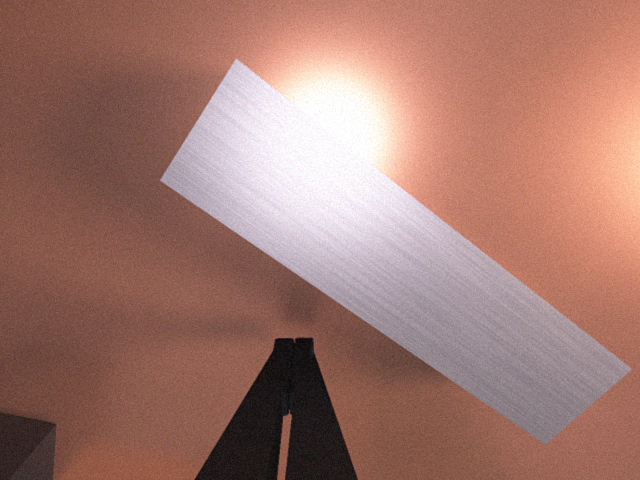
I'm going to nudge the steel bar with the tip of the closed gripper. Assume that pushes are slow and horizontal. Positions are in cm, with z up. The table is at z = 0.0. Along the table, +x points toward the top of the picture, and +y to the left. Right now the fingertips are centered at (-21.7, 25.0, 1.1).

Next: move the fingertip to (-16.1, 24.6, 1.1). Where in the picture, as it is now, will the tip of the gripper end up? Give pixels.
(304, 186)

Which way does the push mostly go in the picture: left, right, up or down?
up

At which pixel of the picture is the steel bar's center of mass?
(403, 262)

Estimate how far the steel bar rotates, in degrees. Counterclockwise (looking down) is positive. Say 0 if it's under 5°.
-20

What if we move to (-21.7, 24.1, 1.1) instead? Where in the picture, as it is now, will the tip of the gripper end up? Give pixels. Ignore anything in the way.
(319, 347)
